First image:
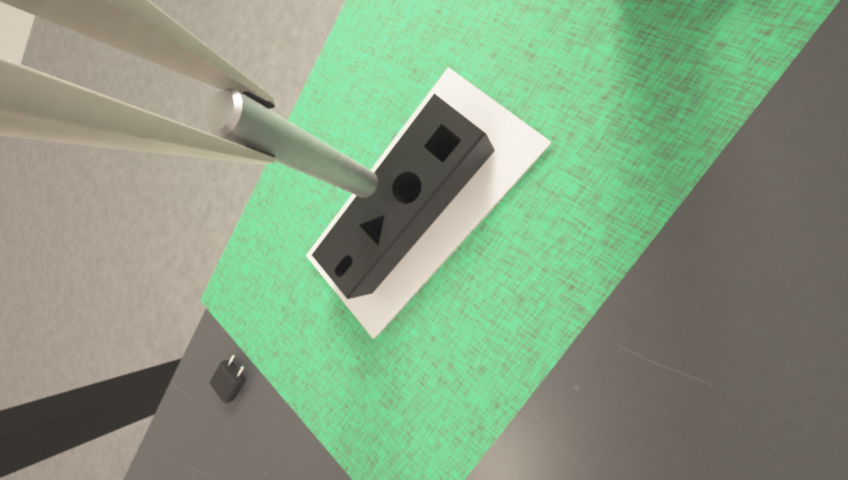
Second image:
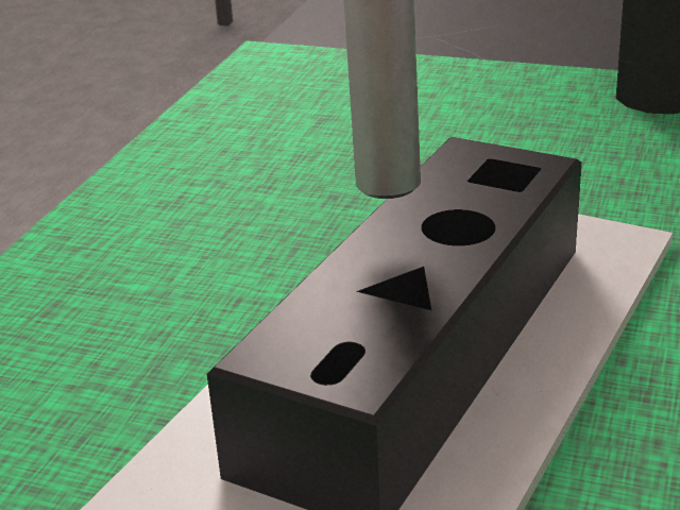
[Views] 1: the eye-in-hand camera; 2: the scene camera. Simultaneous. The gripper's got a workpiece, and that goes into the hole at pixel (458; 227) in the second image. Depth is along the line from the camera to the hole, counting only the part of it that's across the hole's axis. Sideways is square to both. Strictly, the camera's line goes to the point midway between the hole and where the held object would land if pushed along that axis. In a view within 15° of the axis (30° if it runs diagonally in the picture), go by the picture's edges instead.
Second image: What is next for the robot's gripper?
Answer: Swing the workpiece's tail end 4° toward the viewer, pivoting on its tip. Shift the workpiece 23.1 mm to the right and 6.9 mm away from the viewer. Then guide it straight in.
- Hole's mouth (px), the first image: [406, 187]
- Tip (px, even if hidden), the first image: [366, 184]
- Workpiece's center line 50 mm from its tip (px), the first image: [321, 161]
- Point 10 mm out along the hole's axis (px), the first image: [400, 185]
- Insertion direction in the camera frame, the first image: [0.38, 0.04, 0.93]
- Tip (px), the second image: [388, 188]
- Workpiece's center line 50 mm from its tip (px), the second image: [380, 38]
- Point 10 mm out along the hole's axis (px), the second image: [458, 201]
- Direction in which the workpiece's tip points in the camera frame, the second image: [0.07, 0.89, 0.45]
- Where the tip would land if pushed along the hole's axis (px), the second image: [389, 238]
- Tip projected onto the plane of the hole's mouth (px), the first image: [379, 189]
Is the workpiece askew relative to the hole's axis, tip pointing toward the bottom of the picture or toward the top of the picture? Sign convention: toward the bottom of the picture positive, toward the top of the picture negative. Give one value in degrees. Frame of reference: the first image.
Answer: 4
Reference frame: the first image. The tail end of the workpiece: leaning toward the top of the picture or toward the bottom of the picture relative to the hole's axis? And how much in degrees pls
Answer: Up, 4°
